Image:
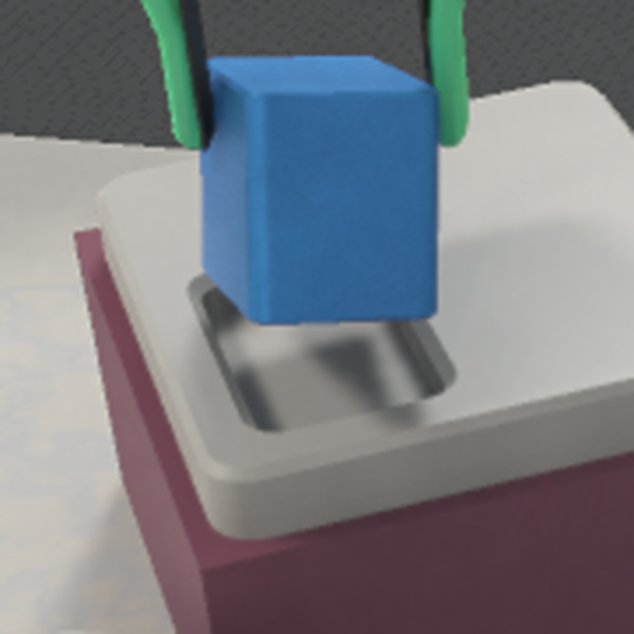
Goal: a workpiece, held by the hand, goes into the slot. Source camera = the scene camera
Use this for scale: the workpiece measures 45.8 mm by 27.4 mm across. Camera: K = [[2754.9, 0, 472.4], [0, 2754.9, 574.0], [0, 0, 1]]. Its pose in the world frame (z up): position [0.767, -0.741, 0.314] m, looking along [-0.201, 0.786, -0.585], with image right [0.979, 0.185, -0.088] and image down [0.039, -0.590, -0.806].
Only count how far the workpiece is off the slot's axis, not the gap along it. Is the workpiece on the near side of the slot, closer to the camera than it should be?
Yes
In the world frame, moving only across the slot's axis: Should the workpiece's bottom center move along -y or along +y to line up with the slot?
+y
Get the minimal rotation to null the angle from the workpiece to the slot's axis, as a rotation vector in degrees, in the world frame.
[20, -2, 0]
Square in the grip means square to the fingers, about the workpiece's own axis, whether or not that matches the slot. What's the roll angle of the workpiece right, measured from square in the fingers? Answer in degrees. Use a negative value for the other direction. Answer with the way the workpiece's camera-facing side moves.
+23
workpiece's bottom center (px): (315, 293)
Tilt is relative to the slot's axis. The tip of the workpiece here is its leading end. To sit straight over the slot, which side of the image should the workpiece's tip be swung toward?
Right
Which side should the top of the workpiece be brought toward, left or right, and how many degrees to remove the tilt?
Left, 7°
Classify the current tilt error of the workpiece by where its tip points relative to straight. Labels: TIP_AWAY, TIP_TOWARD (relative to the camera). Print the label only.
TIP_TOWARD
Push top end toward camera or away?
toward
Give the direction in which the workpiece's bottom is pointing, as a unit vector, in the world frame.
[-0.03, -0.34, -0.94]
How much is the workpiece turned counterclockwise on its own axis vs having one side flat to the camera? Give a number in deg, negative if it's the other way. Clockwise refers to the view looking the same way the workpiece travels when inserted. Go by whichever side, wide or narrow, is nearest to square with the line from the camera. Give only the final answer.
+11
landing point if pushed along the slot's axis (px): (322, 343)
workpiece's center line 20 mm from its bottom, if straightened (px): (298, 172)
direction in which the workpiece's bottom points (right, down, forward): [-0.01, 0.96, 0.29]
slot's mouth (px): (317, 330)
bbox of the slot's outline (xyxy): [194, 241, 450, 429]
